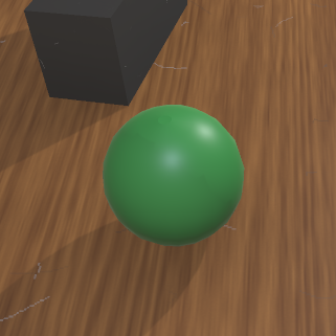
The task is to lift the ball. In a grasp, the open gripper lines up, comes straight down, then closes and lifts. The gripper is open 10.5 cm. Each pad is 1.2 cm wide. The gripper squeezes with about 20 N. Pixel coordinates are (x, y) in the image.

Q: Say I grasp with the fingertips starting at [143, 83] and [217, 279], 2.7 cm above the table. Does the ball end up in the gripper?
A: Yes
